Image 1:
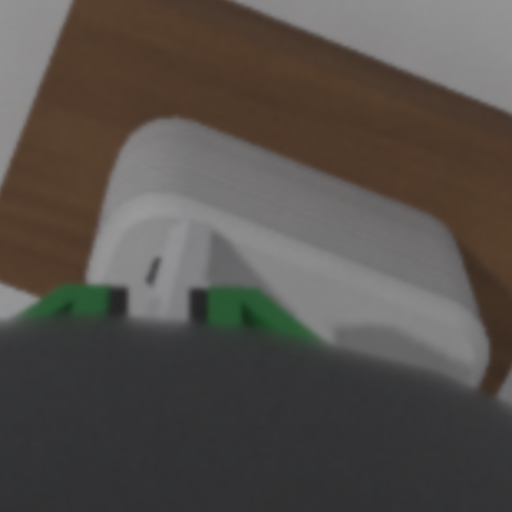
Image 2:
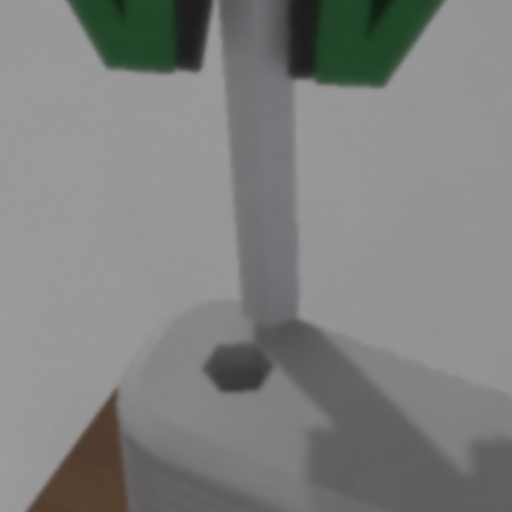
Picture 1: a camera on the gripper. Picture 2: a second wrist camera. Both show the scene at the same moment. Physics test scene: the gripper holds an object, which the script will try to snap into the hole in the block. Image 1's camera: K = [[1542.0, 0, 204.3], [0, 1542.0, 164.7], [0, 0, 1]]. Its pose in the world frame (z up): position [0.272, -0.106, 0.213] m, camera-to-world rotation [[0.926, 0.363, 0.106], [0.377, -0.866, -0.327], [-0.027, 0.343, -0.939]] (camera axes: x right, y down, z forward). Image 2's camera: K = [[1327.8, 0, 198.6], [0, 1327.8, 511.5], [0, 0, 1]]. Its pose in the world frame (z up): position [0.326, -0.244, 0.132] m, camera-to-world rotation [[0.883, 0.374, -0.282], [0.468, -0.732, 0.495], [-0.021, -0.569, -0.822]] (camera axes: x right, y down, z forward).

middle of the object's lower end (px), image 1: (190, 238)
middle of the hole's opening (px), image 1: (171, 277)
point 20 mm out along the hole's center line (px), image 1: (162, 355)
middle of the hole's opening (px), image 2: (238, 367)
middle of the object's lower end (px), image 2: (271, 307)
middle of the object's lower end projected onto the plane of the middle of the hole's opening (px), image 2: (271, 319)
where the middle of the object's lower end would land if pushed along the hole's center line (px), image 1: (191, 233)

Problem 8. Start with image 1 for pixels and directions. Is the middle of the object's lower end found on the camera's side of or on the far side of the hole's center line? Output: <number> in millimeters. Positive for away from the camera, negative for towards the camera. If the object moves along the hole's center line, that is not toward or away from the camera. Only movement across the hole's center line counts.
-5.8

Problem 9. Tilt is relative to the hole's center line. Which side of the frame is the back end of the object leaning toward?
Left

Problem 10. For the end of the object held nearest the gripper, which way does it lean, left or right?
left

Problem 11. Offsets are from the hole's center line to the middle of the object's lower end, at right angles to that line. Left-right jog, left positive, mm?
1.8 mm

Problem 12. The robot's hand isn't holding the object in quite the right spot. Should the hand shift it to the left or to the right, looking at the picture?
It should shift it to the left.

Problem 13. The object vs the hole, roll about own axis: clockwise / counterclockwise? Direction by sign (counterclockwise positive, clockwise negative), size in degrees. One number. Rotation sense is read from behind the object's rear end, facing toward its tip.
+22
